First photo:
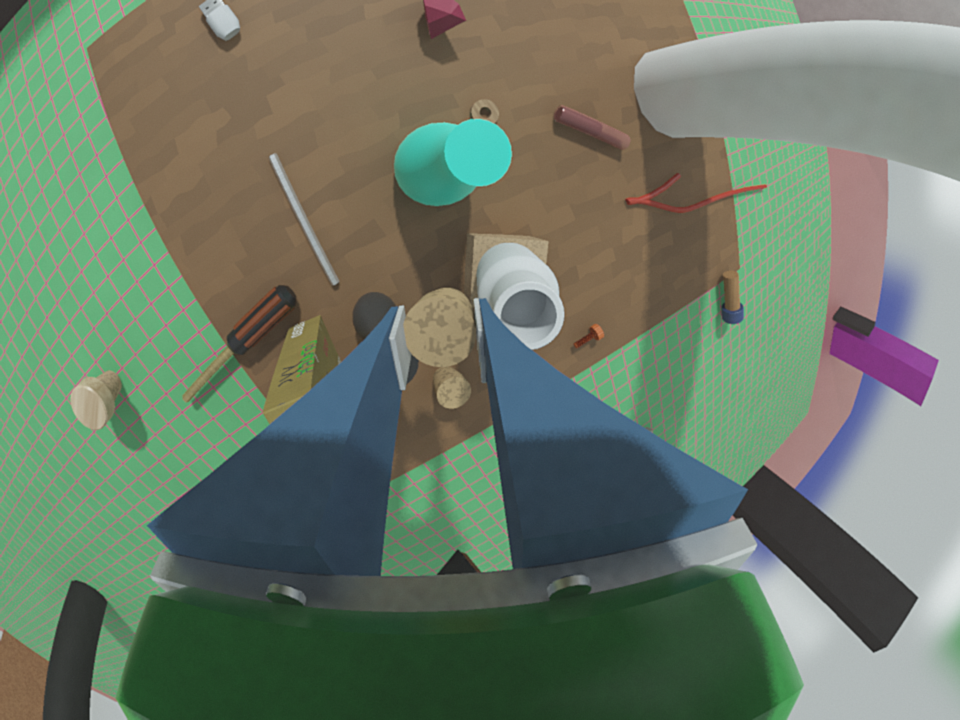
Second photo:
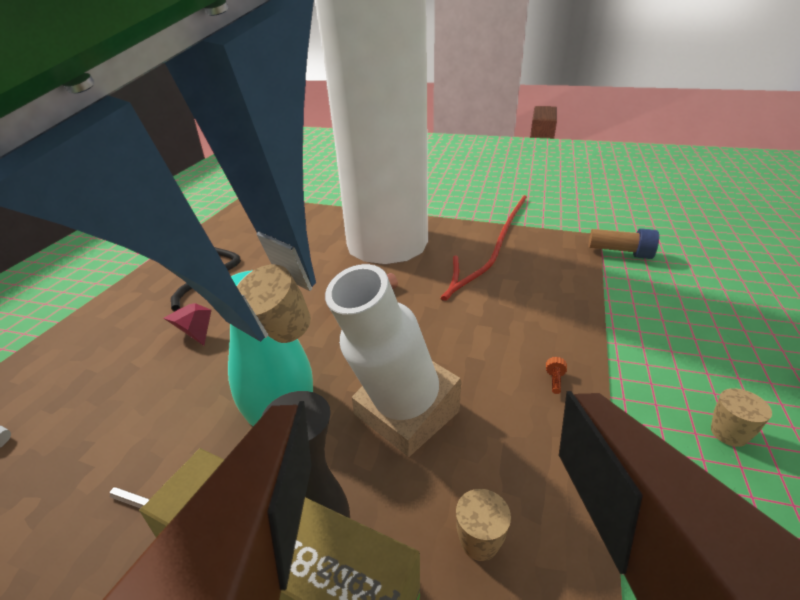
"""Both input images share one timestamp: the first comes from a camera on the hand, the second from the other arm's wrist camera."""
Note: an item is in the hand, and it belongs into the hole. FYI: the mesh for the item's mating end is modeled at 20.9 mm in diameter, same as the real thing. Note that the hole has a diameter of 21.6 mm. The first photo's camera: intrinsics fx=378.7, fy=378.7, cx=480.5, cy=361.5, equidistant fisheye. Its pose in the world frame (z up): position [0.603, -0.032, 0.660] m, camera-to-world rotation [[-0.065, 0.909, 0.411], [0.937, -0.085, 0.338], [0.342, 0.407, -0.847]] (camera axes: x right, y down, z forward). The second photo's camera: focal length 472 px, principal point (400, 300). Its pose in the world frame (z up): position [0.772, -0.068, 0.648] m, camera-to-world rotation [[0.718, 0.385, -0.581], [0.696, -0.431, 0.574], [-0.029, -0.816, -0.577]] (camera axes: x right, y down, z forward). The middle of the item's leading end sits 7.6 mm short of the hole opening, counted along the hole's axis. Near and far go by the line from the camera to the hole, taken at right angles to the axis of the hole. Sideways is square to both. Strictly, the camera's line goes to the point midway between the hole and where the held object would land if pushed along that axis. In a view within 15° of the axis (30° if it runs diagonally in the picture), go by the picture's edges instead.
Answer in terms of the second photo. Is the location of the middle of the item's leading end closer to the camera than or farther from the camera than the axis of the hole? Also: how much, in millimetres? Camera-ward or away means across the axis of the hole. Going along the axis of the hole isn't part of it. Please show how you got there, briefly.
The second photo: leading end at (290, 324), hole at (356, 287)
The first photo: leading end at (447, 310), hole at (529, 317)
Let g be the gap along the axis, d the offset away from the second photo's camera, and s the offset to the right in the second photo
s ≈ -29.4 mm
In the second photo it looks -1.6 mm out along the axis: 0.73 g + 0.68 d + 0.07 s = -1.6
In the first photo it looks -14.0 mm out along the axis: 0.33 g - 0.61 d + 0.72 s = -14.0
Solving: g = 7.7 mm, d = -7.6 mm
Final answer: closer, 7.6 mm
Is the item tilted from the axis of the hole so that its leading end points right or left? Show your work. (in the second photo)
Leading end at (290, 324)
20 mm back along its center line: (264, 292)
If it were straight, that would be at (266, 290)
The difference has a component of 2.7 px left
At about 2.93 px/mm, that's 2.7 / 2.93 = 0.9 mm
Its tail end leans asin(0.9 / 20) = 3° that way, so its leading end points right
Final answer: right
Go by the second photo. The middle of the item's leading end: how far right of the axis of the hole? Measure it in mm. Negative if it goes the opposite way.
-29.4
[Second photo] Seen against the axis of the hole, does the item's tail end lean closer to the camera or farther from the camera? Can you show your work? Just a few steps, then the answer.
Leading end at (290, 324)
20 mm back along its center line: (264, 292)
If it were straight, that would be at (266, 290)
The difference has a component of 1.4 px closer to the camera
At about 1.82 px/mm, that's 1.4 / 1.82 = 0.8 mm
Its tail end leans asin(0.8 / 20) = 2° that way, so its leading end points farther from the camera
Final answer: closer
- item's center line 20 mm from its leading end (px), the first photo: (440, 330)
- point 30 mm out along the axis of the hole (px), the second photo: (329, 234)
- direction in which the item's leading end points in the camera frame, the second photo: [0.27, 0.59, 0.76]
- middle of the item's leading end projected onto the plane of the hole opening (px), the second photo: (298, 335)
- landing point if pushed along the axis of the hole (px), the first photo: (449, 304)
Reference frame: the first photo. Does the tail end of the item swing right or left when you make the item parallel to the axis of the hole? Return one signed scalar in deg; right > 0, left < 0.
3
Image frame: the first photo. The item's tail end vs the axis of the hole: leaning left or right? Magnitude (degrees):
left, 3 degrees
